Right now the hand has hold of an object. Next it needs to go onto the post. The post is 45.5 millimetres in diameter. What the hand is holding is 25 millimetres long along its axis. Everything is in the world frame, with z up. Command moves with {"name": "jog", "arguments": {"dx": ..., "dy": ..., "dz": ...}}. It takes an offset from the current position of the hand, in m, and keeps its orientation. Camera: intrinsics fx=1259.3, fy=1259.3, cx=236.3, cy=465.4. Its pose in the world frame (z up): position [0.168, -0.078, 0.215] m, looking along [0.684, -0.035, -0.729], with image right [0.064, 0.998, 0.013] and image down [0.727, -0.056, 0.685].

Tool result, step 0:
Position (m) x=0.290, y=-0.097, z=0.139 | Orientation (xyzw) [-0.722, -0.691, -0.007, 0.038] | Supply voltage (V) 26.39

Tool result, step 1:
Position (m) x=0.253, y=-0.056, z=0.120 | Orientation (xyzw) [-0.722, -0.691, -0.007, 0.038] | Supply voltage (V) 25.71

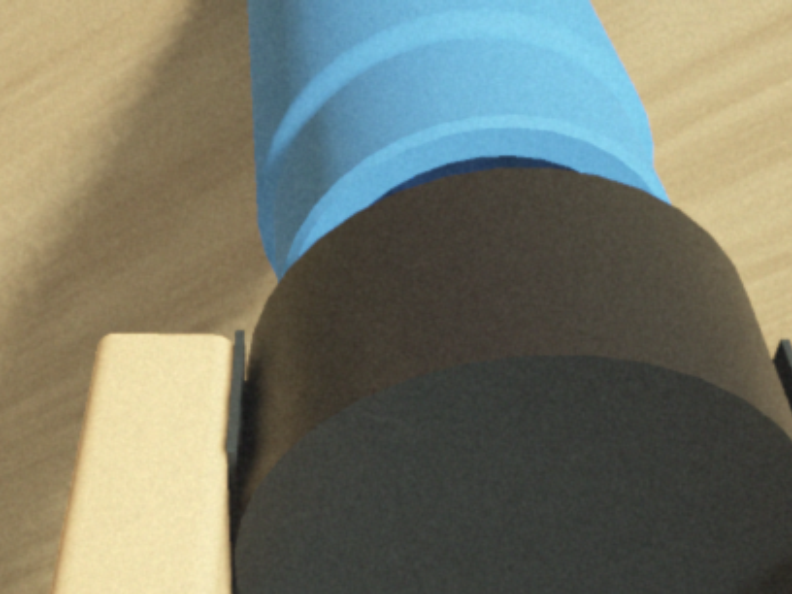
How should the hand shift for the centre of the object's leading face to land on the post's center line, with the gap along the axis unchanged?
{"name": "jog", "arguments": {"dx": 0.003, "dy": 0.002, "dz": 0.000}}
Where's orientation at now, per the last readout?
[-0.722, -0.691, -0.007, 0.038]
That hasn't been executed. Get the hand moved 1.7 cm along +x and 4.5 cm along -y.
{"name": "jog", "arguments": {"dx": 0.017, "dy": -0.045, "dz": 0.000}}
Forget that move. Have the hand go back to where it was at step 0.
{"name": "jog", "arguments": {"dx": 0.037, "dy": -0.041, "dz": 0.019}}
